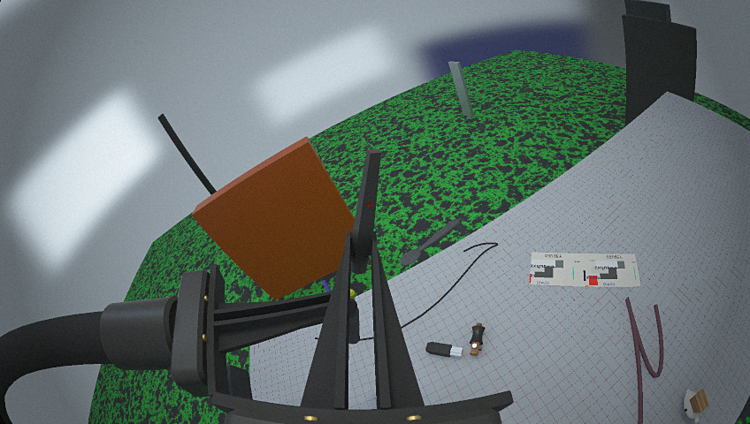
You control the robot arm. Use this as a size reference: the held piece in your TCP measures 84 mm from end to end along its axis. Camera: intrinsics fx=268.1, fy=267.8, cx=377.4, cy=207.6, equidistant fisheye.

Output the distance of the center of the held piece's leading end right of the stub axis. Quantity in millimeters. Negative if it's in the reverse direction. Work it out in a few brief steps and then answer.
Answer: Leading end at [358, 268], stub at [350, 291]
Gap along the axis ≈ 22.7 mm
Pushed straight on, it lands at [358, 288]
Its miss has a component of 8.7 px right
Scale that way ≈ 1.38 px/mm
Offset = 8.7 / 1.38 = 6.3 mm
Answer: 6.3

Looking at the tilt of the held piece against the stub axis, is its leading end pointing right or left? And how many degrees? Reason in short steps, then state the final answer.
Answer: Leading end at [358, 268]
50 mm back along its center line: [366, 207]
If it were straight, that would be at [358, 206]
The difference has a component of 8.1 px right
At about 1.81 px/mm, that's 8.1 / 1.81 = 4.5 mm
Its tail end leans asin(4.5 / 50) = 5° that way, so its leading end points left
Answer: 5° left

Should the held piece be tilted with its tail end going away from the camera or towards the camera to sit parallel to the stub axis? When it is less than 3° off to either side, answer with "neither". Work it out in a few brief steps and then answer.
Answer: If it were straight, the held piece would be seen about 42° from end-on
It's seen about 43° from end-on
Its tail end leans 43 - 42 = 1° away from the camera, so its leading end points towards the camera
Answer: neither
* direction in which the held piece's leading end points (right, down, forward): [-0.13, 0.82, 0.56]
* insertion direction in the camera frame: [-0.04, 0.82, 0.57]
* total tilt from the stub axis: 5°
